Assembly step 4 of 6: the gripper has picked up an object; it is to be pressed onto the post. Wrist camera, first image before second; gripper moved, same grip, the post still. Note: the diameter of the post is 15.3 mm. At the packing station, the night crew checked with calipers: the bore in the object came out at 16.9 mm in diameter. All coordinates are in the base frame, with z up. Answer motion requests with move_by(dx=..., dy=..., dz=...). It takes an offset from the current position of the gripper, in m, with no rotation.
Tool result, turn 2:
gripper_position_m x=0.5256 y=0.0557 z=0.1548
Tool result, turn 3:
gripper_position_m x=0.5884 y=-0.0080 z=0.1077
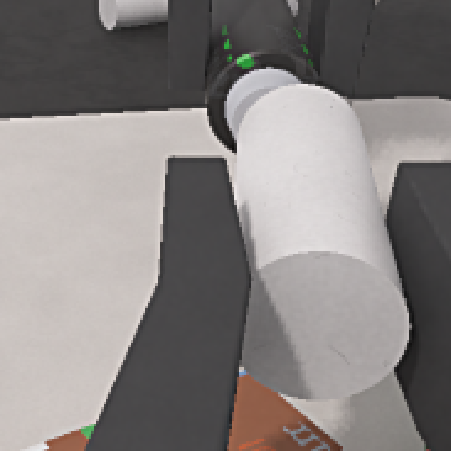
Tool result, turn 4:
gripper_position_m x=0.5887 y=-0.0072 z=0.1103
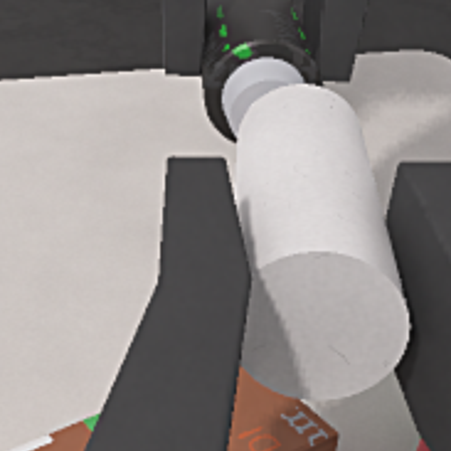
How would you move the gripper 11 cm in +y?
move_by(dx=0.0000, dy=0.1100, dz=0.0000)
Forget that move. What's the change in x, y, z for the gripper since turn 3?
x=0.0003 y=0.0008 z=0.0026
